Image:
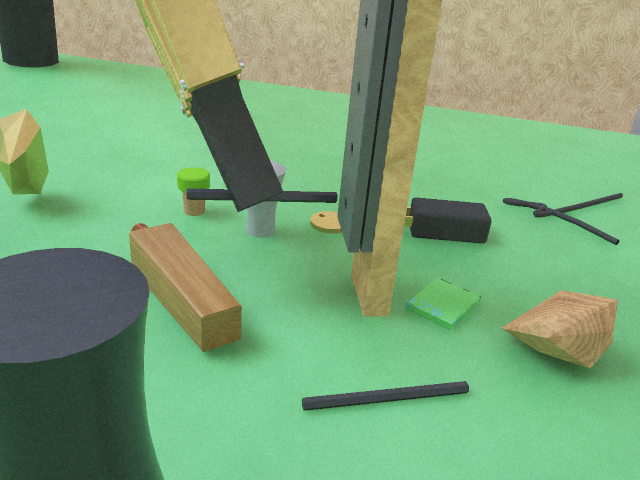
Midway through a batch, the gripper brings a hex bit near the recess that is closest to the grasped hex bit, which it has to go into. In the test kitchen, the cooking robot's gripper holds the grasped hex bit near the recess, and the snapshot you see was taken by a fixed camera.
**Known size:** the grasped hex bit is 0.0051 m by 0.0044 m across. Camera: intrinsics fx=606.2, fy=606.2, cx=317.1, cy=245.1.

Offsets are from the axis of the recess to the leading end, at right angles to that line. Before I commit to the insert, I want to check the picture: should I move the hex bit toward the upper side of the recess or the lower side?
Move it toward the lower side in the picture.
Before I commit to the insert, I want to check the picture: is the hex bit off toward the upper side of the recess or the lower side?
It's off toward the upper side in the picture.
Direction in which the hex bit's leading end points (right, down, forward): [0.98, 0.01, 0.22]
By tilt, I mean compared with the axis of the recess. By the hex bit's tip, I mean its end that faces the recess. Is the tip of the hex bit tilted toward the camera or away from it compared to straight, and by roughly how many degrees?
Away from the camera, 5°
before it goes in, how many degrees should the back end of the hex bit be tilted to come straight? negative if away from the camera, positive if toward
-5°
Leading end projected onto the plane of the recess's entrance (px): (343, 197)
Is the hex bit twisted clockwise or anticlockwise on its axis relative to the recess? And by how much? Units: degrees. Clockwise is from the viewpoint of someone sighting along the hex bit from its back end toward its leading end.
Hard to tell from this view: somewhere between 11 degrees anticlockwise and 54 degrees anticlockwise. I'd look again from closer, or from another side.
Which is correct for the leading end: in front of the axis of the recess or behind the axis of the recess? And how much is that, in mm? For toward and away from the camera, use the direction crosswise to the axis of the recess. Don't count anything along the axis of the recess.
Can't tell exactly from this view: probably between 2.0 mm behind and 13.0 mm behind. I'd look again from closer, or from another side.
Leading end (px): (336, 197)
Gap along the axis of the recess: 3.3 mm
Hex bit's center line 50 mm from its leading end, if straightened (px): (229, 195)
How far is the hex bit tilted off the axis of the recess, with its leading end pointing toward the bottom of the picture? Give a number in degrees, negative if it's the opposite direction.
0
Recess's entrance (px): (345, 203)
